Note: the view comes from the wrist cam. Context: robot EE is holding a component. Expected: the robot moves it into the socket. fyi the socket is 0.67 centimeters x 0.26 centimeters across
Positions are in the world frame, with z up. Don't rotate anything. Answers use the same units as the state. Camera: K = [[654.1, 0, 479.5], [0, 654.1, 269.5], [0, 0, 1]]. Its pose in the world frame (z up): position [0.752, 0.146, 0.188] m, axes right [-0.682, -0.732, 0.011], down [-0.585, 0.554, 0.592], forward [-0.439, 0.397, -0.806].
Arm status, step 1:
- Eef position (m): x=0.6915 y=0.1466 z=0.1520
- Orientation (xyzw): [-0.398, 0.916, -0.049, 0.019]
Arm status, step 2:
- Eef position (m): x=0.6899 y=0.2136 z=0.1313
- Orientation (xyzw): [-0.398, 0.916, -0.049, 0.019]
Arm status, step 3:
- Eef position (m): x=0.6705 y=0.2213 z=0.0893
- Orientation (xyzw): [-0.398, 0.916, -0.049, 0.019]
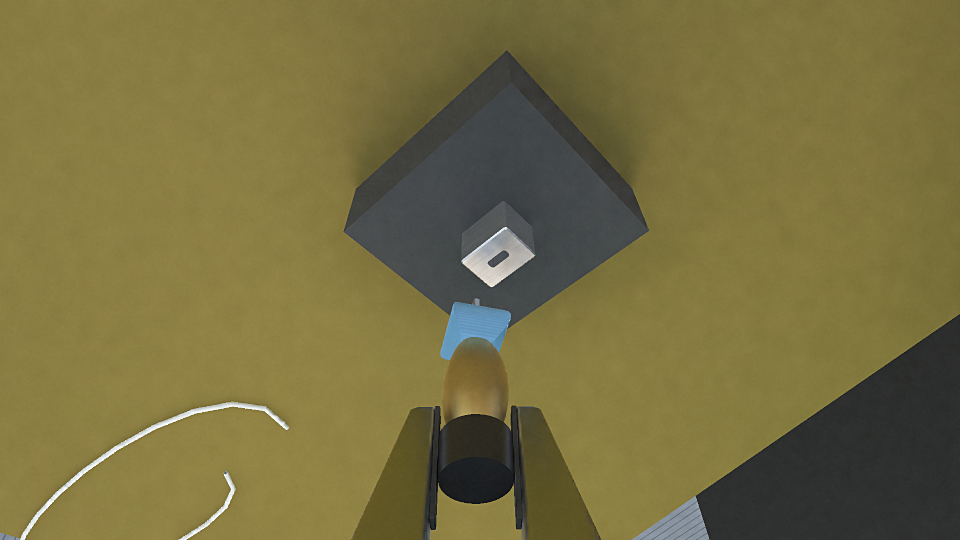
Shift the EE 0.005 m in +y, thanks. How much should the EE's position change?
x=0.0000 y=0.0050 z=0.0000
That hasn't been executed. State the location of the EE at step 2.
x=0.6899 y=0.2136 z=0.1313
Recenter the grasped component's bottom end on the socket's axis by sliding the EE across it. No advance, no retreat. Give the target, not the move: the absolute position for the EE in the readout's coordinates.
x=0.6709 y=0.2118 z=0.0893
